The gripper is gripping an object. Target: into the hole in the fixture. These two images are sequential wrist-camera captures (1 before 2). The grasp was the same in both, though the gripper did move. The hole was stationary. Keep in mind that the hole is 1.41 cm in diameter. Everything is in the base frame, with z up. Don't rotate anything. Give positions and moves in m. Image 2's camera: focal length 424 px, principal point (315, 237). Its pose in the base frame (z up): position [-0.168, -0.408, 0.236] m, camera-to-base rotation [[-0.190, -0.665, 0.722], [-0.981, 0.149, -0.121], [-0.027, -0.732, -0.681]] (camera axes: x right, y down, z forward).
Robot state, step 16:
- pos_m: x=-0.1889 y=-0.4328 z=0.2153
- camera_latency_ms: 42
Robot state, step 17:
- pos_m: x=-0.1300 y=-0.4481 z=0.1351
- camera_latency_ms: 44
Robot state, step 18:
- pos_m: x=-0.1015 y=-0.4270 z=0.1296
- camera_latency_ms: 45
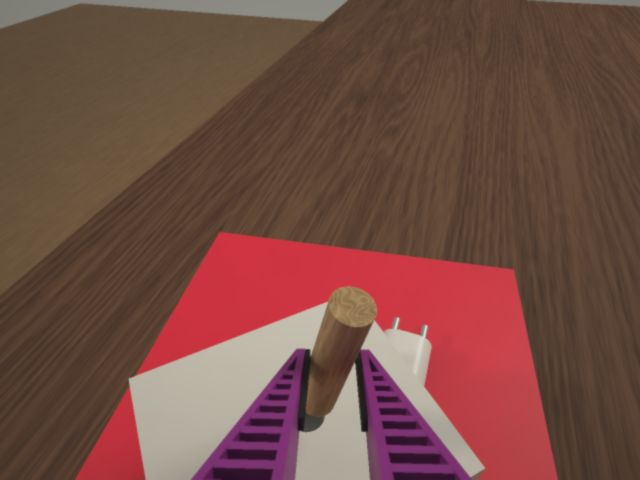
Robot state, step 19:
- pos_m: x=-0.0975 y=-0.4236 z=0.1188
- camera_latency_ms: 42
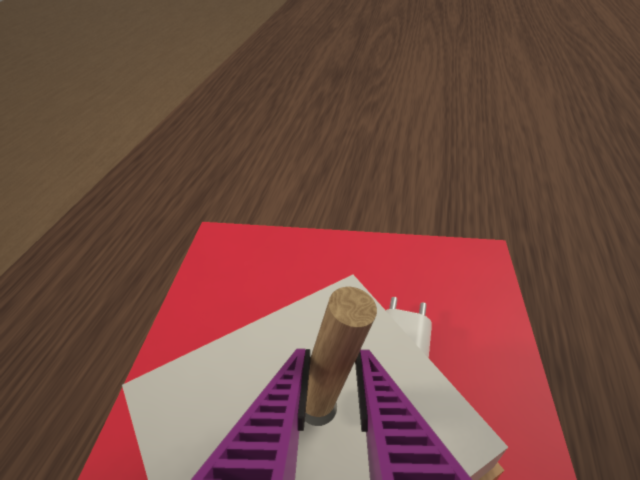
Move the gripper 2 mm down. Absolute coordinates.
x=-0.0975 y=-0.4236 z=0.1168
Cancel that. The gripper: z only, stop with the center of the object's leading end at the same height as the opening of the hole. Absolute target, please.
x=-0.0975 y=-0.4236 z=0.1108
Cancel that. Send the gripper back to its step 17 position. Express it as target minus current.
x=-0.0325 y=-0.0245 z=0.0163
